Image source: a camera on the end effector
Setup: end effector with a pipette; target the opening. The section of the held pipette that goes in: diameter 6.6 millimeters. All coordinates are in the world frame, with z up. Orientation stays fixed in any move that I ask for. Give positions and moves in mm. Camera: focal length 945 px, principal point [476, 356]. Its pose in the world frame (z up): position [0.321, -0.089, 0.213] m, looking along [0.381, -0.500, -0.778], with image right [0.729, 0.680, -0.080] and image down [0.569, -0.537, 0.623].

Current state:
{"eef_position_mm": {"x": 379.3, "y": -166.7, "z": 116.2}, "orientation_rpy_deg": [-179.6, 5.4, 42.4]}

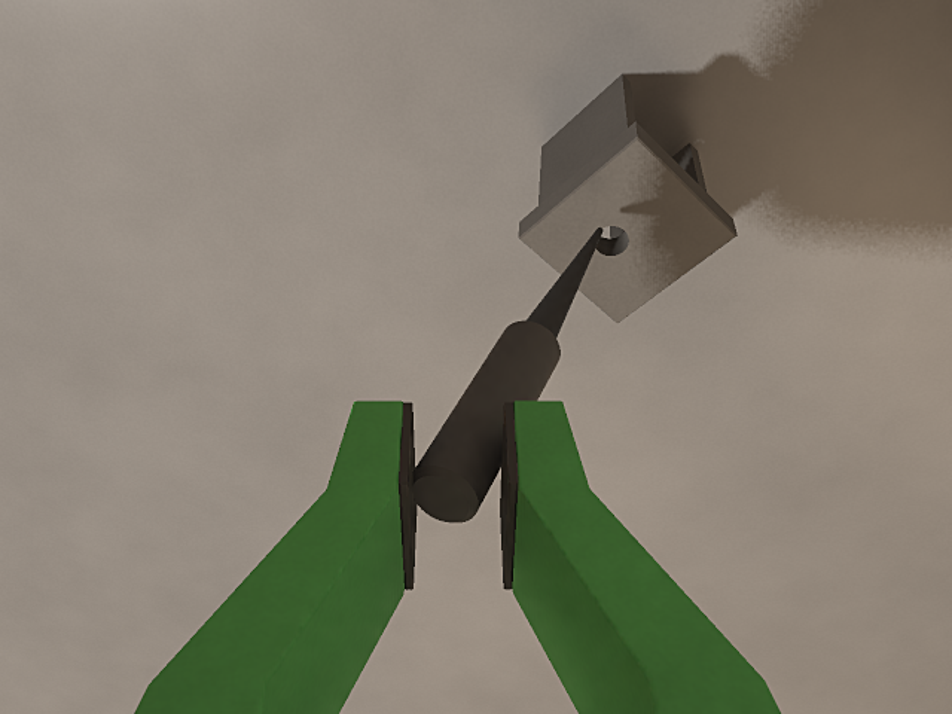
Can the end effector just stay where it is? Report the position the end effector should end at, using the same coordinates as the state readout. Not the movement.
{"x": 379.3, "y": -166.7, "z": 116.2}

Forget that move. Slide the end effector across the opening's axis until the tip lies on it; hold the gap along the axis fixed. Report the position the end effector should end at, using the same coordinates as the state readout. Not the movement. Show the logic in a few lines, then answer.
Now at {"x": 379.3, "y": -166.7, "z": 116.2}
Move by {"x": 7.3, "y": -3.2, "z": 0.0}
x: 379.3 + 7.3 = 386.6
y: -166.7 - 3.2 = -169.9
z: 116.2 + 0.0 = 116.2
=> {"x": 386.6, "y": -169.9, "z": 116.2}

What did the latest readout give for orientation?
[-179.6, 5.4, 42.4]
